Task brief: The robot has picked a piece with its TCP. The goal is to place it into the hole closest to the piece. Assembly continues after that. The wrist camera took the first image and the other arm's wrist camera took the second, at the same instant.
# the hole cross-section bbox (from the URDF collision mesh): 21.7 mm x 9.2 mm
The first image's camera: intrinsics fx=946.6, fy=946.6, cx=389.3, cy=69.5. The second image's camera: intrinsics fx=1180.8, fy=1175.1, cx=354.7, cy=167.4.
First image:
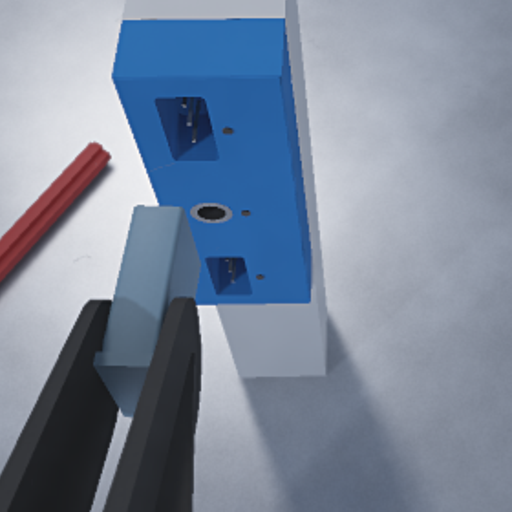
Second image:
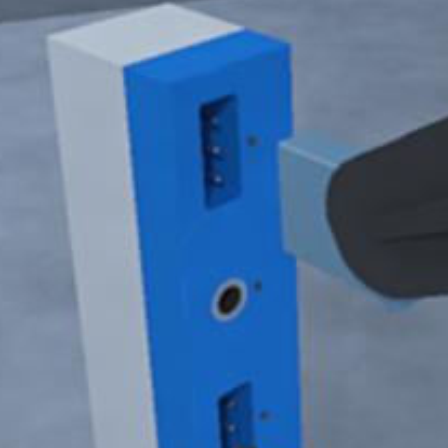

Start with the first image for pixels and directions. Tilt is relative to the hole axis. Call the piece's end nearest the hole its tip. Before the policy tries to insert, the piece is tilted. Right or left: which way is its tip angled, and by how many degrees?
Right, 3 degrees
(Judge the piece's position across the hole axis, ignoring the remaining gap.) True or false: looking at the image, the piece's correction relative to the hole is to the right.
True
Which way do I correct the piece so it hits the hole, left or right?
right
